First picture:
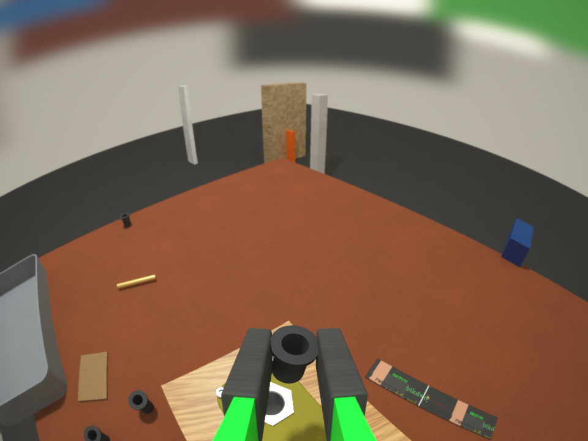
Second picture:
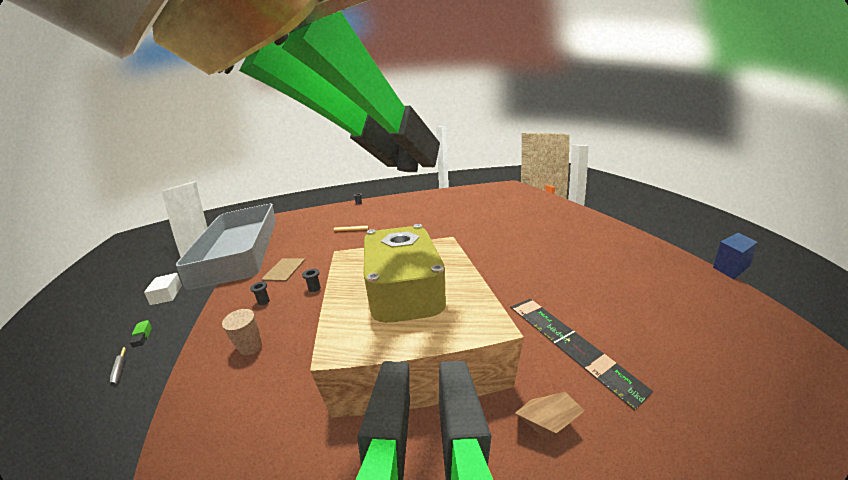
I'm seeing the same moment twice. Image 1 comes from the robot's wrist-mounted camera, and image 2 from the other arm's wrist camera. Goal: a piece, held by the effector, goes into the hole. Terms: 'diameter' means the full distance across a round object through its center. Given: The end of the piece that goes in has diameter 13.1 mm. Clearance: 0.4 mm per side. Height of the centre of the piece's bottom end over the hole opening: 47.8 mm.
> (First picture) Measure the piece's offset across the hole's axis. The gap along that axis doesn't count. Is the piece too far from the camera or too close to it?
Too close to the camera, by 2.1 mm.
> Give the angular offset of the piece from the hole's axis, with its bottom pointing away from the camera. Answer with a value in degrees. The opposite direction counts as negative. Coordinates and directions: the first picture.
-5
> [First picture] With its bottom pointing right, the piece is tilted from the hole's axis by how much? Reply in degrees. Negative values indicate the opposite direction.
-10
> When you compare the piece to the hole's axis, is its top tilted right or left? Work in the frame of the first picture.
Right
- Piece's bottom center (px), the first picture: (287, 369)
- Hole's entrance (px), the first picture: (270, 402)
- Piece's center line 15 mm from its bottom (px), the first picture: (293, 349)
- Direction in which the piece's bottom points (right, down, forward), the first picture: [-0.16, 0.88, 0.45]
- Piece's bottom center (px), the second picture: (407, 170)
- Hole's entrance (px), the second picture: (400, 238)
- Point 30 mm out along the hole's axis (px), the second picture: (396, 196)
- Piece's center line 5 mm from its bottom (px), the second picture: (408, 162)
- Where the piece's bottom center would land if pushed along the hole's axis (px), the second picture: (412, 240)
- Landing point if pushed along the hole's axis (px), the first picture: (289, 404)
